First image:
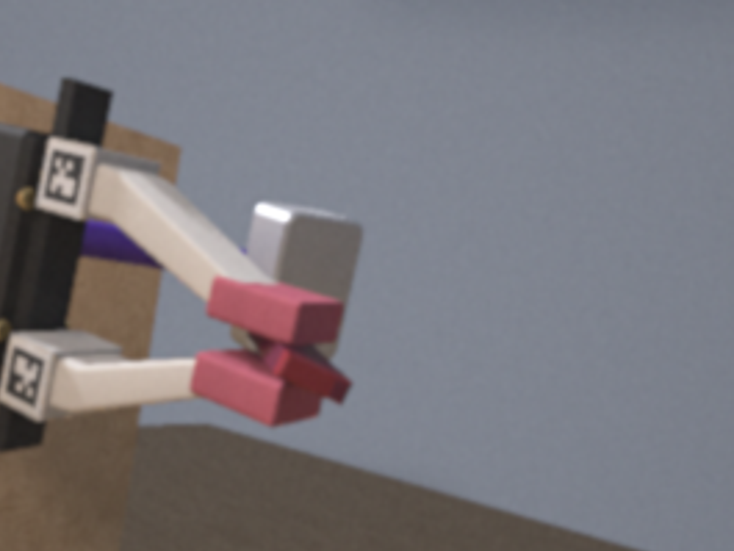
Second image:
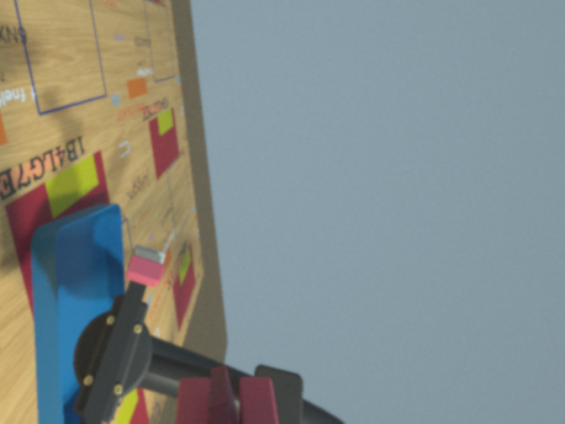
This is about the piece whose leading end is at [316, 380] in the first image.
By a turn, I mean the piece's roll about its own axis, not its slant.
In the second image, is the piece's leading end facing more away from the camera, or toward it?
away
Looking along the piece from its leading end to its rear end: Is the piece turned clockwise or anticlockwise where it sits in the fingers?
clockwise
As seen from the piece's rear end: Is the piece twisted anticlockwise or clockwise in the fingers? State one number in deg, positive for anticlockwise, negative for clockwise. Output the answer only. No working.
14.8
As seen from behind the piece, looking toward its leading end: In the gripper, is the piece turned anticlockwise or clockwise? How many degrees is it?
anticlockwise, 14.8°
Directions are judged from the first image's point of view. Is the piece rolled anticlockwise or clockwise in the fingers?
clockwise
